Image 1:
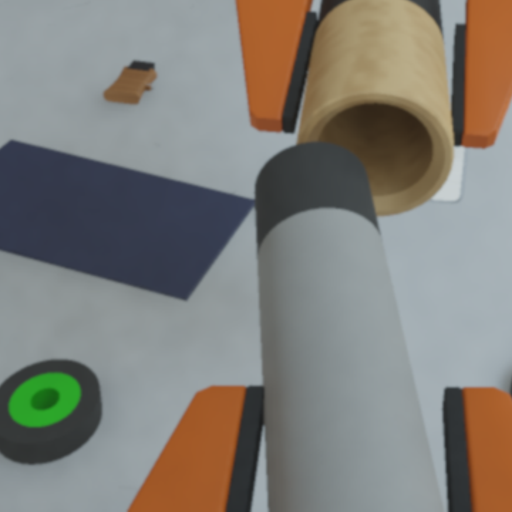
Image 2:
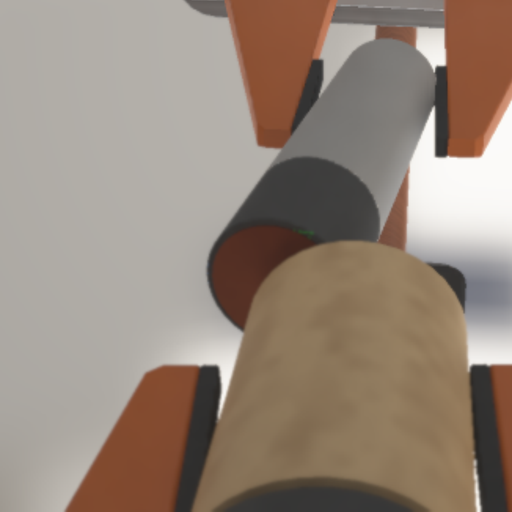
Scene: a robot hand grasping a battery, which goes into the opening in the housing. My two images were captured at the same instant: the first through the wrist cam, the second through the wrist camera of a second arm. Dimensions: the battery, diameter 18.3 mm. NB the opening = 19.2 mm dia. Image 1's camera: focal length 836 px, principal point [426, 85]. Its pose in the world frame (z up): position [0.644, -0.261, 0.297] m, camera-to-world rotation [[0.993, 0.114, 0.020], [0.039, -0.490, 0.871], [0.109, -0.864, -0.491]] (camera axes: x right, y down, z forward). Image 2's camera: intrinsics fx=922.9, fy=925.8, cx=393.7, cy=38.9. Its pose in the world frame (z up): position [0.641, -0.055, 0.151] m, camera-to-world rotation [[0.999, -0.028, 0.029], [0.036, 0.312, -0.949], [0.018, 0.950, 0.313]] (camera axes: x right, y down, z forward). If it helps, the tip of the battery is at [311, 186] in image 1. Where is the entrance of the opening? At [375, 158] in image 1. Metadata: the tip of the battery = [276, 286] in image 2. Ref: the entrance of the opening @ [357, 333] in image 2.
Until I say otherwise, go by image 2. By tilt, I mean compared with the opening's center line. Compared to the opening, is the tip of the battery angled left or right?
Left.
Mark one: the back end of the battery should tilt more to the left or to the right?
left
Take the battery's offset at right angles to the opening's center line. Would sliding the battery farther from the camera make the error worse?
No
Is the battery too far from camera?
No
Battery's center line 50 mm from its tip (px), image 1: [349, 463]
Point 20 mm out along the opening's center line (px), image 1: [371, 242]
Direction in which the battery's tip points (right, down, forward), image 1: [-0.20, -0.52, 0.83]
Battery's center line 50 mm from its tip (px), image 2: [370, 117]
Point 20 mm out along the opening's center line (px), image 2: [367, 239]
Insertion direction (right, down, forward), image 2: [-0.04, 0.35, -0.93]
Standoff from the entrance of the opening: 3.1 mm
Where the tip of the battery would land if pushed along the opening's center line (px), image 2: [272, 301]
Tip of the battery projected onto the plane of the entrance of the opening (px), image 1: [313, 174]
